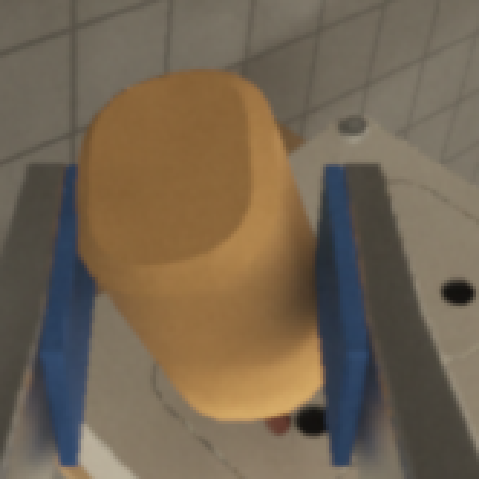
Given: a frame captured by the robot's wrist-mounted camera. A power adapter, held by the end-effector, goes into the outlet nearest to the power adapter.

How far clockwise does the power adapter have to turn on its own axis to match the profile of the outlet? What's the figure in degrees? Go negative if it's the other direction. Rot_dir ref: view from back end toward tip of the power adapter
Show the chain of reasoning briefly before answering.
Across its tip, its midline runs from [263, 372] to [287, 368]
Matched to the outlet, that would run from [267, 379] to [284, 361]
So it's rolled about 42° clockwise
So: -42
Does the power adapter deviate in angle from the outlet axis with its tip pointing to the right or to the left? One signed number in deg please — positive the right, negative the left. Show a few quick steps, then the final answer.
Tip at [275, 370]
50 mm back along its center line: [199, 223]
If it were straight, that would be at [260, 167]
The difference has a component of 63.9 px to the left
At about 7.48 px/mm, that's 63.9 / 7.48 = 8.5 mm
Its back end leans asin(8.5 / 50) = 10° that way, so its tip points to the right
So: 10
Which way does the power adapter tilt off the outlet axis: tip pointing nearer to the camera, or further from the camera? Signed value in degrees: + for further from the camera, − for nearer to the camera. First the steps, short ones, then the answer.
Tip at [275, 370]
50 mm back along its center line: [199, 223]
If it were straight, that would be at [260, 167]
The difference has a component of 44.5 px nearer to the camera
At about 5.52 px/mm, that's 44.5 / 5.52 = 8.1 mm
Its back end leans asin(8.1 / 50) = 9° that way, so its tip points further from the camera
So: 9
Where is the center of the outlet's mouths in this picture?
[273, 386]
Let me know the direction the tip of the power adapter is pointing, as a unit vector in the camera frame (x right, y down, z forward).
[0.26, 0.51, 0.82]
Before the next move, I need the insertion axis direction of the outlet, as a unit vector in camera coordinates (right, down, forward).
[0.09, 0.66, 0.74]
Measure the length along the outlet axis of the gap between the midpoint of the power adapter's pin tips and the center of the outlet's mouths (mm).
4.7
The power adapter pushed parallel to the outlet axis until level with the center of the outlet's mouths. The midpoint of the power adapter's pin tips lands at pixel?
[277, 385]
